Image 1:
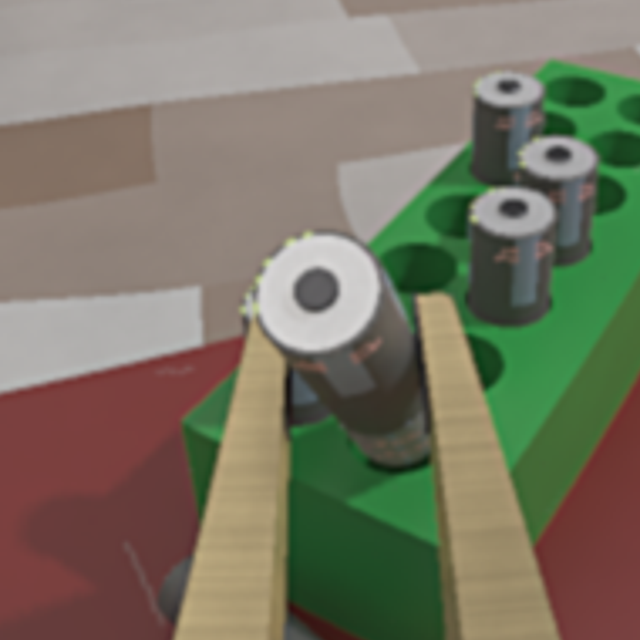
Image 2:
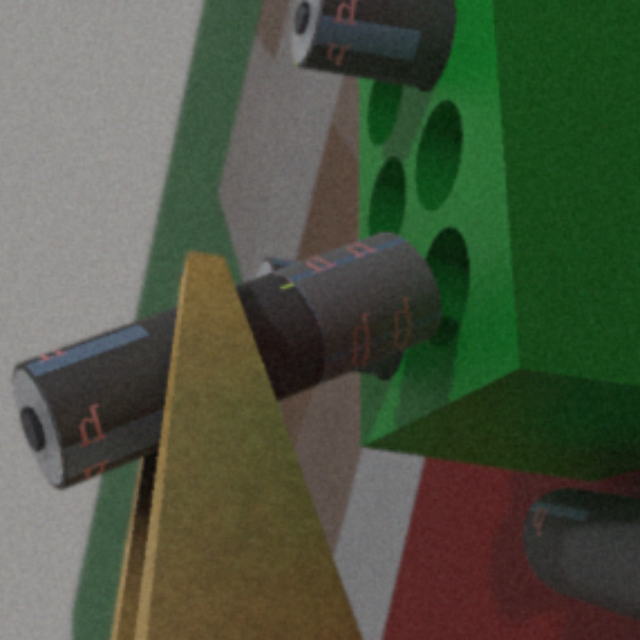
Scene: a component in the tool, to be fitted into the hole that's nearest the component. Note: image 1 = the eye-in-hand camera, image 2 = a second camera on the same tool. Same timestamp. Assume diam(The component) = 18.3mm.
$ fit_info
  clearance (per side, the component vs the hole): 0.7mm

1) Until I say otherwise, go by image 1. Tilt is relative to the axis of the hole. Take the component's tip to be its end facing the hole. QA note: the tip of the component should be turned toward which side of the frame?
Left

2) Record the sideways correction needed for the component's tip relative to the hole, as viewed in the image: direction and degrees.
Left, 9°

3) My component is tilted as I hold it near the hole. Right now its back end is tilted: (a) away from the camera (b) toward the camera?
b

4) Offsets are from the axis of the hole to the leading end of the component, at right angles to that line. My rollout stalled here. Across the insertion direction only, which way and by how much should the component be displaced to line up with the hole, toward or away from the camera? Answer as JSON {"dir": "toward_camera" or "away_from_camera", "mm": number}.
{"dir": "away_from_camera", "mm": 2.0}

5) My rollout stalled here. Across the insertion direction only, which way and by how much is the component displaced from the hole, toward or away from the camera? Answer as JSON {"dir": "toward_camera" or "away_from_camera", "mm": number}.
{"dir": "toward_camera", "mm": 2.0}
